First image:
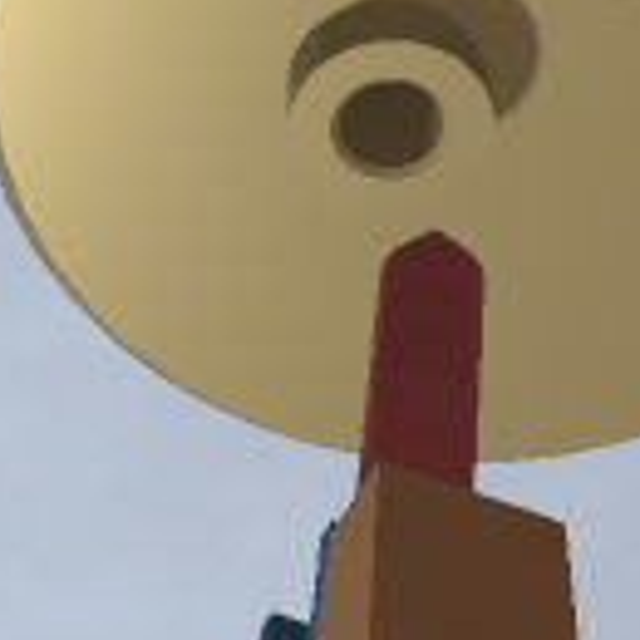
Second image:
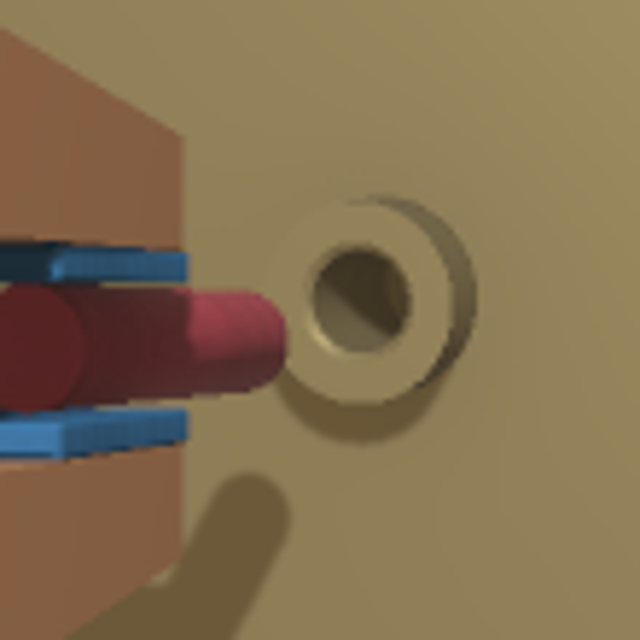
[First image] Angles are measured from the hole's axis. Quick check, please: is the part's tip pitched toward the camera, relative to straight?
Yes

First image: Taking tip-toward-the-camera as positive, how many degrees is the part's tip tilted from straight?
2.3 degrees

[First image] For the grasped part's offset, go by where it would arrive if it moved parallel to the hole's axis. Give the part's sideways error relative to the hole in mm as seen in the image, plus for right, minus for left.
+2 mm

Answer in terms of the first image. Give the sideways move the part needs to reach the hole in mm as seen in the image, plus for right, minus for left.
-2 mm

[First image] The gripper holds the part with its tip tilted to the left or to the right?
The tip is tilted to the right.

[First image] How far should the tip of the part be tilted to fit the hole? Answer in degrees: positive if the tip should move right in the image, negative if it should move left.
-7.2°

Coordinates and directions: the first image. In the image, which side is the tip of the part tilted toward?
Right
